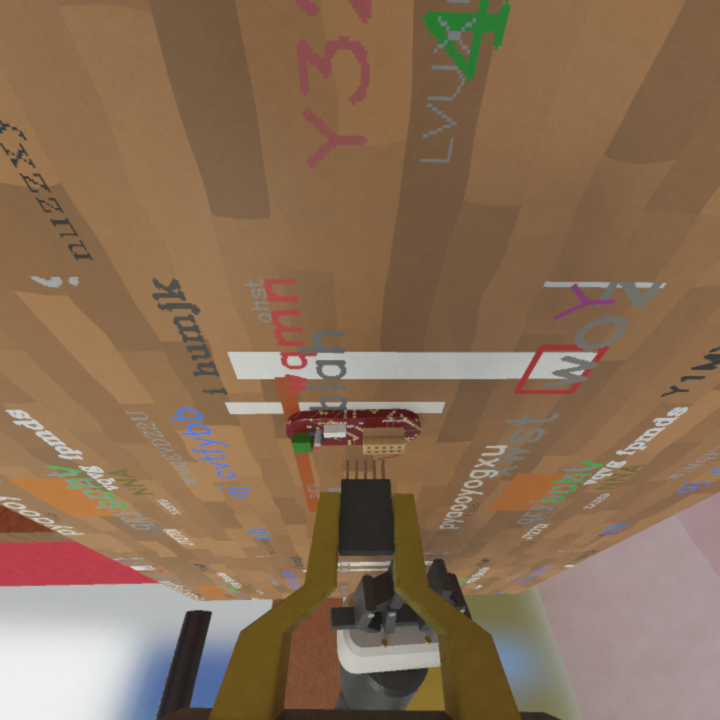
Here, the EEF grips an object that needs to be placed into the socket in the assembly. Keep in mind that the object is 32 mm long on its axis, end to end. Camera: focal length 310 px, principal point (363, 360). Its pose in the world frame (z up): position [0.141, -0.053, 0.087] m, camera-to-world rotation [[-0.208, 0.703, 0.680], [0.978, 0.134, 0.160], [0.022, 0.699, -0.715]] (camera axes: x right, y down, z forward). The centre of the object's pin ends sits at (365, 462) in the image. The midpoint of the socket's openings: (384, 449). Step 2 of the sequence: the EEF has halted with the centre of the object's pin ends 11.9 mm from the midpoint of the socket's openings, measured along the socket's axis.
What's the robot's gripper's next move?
Swing the object's rear end 3° to the near side, pivoting on its tip. Shift the object 8.4 mm right and 11.8 mm to the far side. Then slide it straight in.

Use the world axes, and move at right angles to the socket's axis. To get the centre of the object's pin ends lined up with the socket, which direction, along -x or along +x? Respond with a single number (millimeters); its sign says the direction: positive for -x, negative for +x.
-9.2

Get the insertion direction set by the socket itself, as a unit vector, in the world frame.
[0.00, 0.00, -1.00]

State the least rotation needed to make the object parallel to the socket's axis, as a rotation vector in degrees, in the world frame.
[0, -4, 0]
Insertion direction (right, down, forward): [-0.02, -0.70, 0.72]
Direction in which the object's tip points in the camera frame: [-0.01, -0.74, 0.67]
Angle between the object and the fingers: 1°
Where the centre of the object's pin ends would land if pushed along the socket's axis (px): (364, 436)
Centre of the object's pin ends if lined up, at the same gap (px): (386, 474)
